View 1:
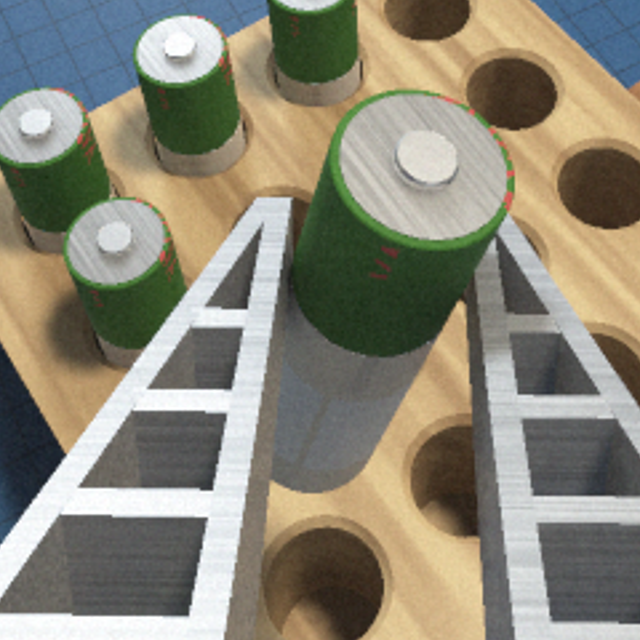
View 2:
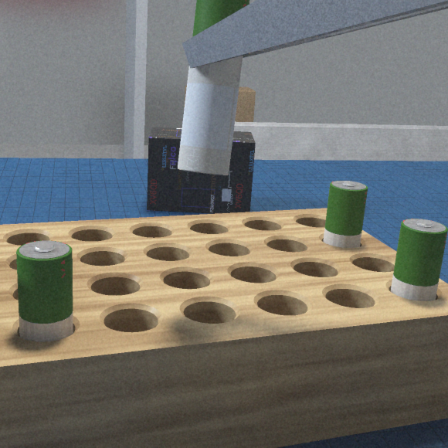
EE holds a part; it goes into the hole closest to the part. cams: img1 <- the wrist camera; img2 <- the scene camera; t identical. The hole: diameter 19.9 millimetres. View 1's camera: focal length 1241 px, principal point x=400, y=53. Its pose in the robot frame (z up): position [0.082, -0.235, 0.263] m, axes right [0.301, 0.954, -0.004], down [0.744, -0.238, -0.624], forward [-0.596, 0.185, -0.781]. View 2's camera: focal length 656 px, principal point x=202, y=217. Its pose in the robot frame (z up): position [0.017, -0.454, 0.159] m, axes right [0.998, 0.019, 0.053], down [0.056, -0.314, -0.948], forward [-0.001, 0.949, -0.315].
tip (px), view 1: x=309, y=426
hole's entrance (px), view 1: x=323, y=585
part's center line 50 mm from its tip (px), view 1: x=390, y=242
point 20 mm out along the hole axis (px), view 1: x=316, y=547
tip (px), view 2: x=202, y=172
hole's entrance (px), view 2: x=209, y=309
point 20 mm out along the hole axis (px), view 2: x=213, y=260
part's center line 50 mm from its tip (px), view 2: x=219, y=29
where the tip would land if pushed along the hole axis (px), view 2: x=195, y=305
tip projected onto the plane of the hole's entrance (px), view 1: x=328, y=548
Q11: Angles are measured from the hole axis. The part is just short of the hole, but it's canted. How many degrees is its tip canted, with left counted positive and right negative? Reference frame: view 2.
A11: +3°
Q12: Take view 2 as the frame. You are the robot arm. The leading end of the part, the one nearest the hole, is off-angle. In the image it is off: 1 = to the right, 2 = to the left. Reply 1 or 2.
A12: 2
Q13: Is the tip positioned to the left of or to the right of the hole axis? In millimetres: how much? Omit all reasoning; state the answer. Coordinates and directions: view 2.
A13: left, 5.5 mm
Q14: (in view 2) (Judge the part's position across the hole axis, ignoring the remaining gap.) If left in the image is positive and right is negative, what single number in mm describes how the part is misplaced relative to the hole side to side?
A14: +5.5 mm
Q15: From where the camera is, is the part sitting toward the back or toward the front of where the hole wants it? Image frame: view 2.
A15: back
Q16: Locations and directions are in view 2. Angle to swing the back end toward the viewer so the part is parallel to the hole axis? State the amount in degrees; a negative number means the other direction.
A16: 13
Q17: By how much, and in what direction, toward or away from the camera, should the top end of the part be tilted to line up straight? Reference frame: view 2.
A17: 13° toward the camera
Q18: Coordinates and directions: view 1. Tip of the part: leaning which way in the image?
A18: Left
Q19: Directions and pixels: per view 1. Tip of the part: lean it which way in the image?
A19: Right
